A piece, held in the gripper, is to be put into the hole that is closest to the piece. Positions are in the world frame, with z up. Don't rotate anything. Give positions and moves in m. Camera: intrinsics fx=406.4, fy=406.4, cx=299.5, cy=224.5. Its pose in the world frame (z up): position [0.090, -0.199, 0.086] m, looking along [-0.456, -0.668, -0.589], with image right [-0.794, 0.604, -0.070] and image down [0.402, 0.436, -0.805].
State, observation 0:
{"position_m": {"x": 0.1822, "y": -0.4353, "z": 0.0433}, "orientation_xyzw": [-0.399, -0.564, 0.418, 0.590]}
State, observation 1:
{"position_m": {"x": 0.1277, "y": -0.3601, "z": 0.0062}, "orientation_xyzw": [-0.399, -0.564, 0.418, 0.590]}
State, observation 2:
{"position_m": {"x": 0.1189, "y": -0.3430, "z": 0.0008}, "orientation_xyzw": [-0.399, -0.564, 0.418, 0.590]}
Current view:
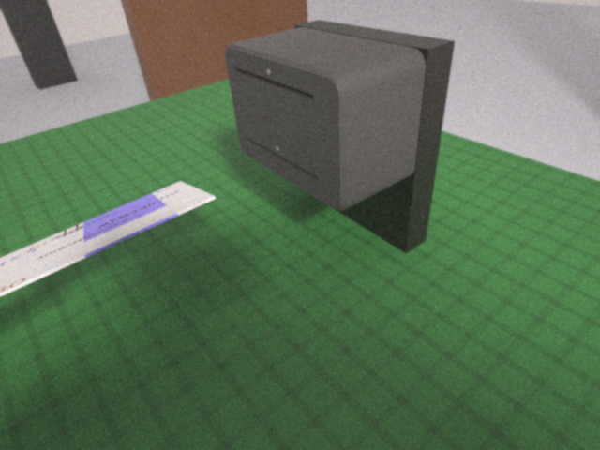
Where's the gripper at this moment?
{"x": 0.1189, "y": -0.3430, "z": 0.0008}
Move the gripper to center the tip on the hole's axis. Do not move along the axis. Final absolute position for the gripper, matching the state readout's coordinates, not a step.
{"x": 0.1189, "y": -0.3430, "z": 0.0004}
